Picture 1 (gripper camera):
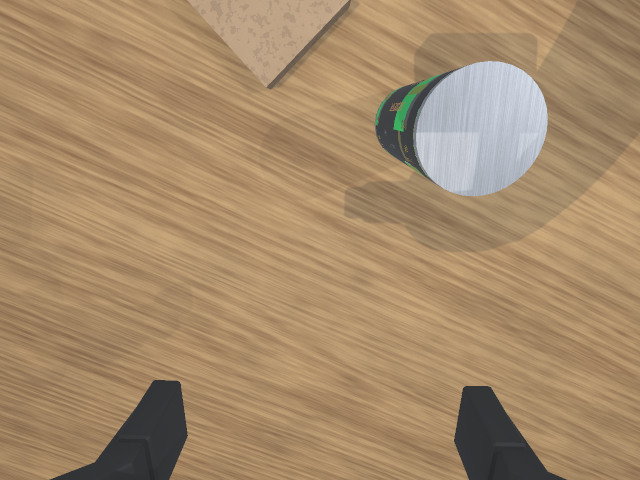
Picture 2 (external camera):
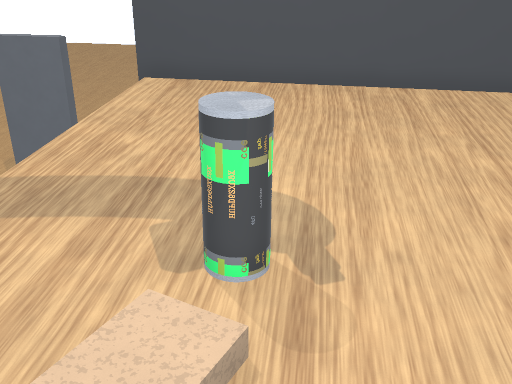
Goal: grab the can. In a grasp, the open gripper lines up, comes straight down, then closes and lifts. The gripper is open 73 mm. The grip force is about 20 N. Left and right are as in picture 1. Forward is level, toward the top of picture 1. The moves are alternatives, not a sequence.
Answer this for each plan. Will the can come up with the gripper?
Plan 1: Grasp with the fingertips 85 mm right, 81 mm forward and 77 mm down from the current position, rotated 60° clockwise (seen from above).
No
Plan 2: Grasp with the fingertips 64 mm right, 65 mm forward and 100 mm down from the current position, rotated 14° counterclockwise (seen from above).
Yes
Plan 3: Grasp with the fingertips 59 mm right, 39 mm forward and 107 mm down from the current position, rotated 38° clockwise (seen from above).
No
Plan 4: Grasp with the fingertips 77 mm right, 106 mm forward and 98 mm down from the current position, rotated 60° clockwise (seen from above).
No
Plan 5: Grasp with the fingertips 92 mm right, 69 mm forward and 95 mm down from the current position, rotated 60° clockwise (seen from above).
No
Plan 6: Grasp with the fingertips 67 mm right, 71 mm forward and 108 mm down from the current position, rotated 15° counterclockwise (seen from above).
Yes
